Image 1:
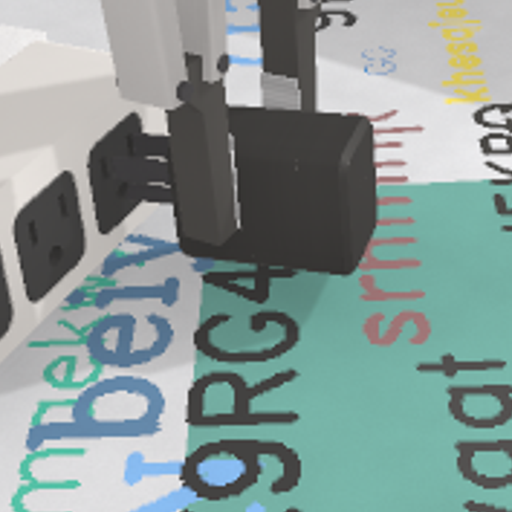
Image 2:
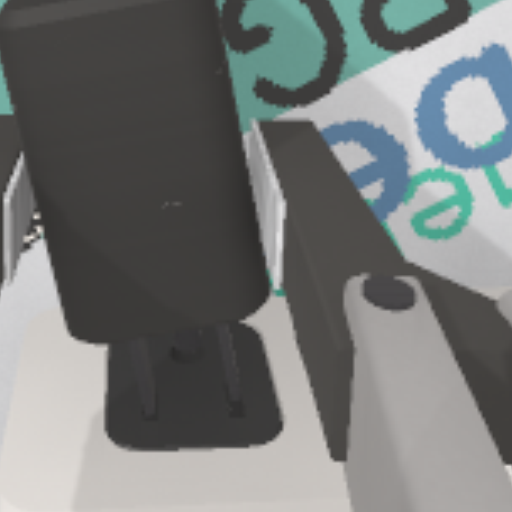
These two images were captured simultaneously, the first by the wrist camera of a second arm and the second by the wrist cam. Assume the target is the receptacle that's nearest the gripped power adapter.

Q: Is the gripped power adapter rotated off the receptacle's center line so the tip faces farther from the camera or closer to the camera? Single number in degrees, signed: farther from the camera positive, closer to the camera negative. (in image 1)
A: -7
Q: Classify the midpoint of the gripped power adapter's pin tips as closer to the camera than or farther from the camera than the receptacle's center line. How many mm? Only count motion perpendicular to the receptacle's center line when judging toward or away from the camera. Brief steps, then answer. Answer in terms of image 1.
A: Image 1: tip at (126, 172), receptacle at (120, 173)
Image 2: tip at (190, 369), receptacle at (189, 377)
Let g be the gap along the axis, d the offset away from image 1's camera, and s the offset downward in image 1
s ≈ -0.8 mm
In image 1 it looks 1.5 mm out along the axis: 0.85 g + 0.53 d = 1.5
In image 2 it looks 0.2 mm across the axis (right is positive): -0.83 d + 0.56 s = 0.2
Solving: g = 2.3 mm, d = -0.8 mm
So: 0.8 mm closer
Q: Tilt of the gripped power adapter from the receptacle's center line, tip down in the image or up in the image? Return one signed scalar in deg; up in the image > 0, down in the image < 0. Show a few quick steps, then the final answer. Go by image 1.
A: Tip at (126, 172)
50 mm back along its center line: (306, 190)
If it were straight, that would be at (294, 209)
The difference has a component of 22.0 px up in the image
At about 4.0 px/mm, that's 22.0 / 4.0 = 5.5 mm
Its rear end leans asin(5.5 / 50) = 6° that way, so its tip points down in the image
So: -6
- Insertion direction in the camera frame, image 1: [-0.86, -0.17, 0.48]
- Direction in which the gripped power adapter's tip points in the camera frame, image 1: [-0.93, -0.08, 0.36]
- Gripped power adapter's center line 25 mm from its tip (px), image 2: (159, 224)
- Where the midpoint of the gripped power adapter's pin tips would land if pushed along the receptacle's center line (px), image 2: (191, 382)
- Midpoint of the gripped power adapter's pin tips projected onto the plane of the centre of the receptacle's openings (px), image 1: (119, 170)
